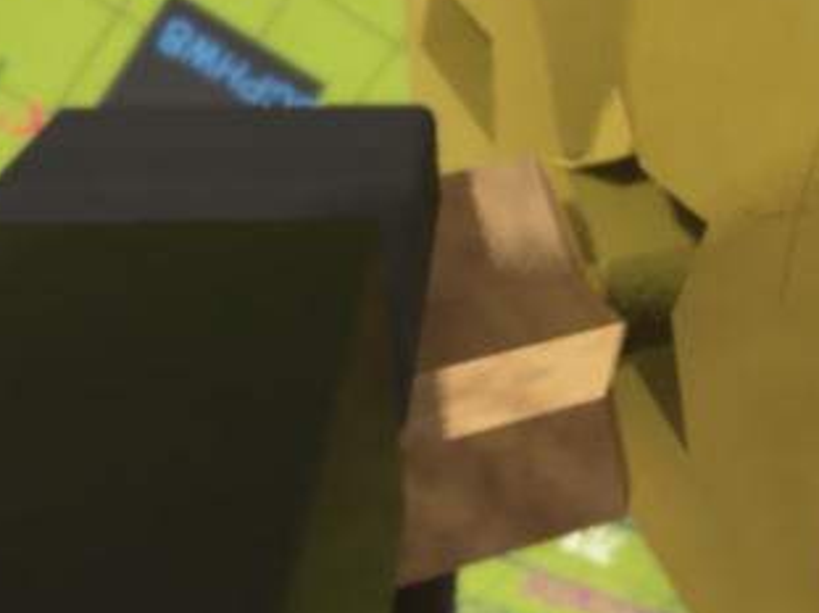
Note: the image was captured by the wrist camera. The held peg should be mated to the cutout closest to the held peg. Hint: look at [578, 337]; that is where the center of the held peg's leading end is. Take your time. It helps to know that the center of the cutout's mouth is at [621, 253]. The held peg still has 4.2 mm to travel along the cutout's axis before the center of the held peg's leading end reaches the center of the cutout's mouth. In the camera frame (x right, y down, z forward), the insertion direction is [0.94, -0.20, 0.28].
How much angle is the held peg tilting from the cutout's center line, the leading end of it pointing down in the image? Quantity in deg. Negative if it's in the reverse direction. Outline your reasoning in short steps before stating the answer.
Leading end at [578, 337]
10 mm back along its center line: [458, 368]
If it were straight, that would be at [457, 363]
The difference has a component of 5.3 px down in the image
At about 12.91 px/mm, that's 5.3 / 12.91 = 0.4 mm
Its tail end leans asin(0.4 / 10) = 2° that way, so its leading end points up in the image
Answer: -2

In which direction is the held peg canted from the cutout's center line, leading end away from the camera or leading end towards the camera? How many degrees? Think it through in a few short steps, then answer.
If it were straight, the held peg would be seen about 72° from end-on
It's seen about 74° from end-on
Its tail end leans 74 - 72 = 2° away from the camera, so its leading end points towards the camera
Answer: 2° towards

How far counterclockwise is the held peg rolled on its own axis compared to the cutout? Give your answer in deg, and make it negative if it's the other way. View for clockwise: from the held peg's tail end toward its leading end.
3

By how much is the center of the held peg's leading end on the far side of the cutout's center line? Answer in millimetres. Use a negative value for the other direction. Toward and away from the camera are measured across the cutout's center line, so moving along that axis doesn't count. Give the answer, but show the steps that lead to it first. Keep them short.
Leading end at [578, 337], cutout at [621, 253]
Gap along the axis ≈ 4.2 mm
Pushed straight in, it lands at [627, 326]
Its miss has a component of 8.7 px away from the camera
Scale that way ≈ 4.38 px/mm
Offset = 8.7 / 4.38 = 2.0 mm
Answer: 2.0

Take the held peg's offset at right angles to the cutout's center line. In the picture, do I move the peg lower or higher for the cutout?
Move it higher in the picture.

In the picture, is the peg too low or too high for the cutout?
It's too low in the picture.

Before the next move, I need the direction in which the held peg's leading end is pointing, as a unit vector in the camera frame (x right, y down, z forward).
[0.94, -0.24, 0.25]

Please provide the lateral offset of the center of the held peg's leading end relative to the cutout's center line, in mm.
6.2
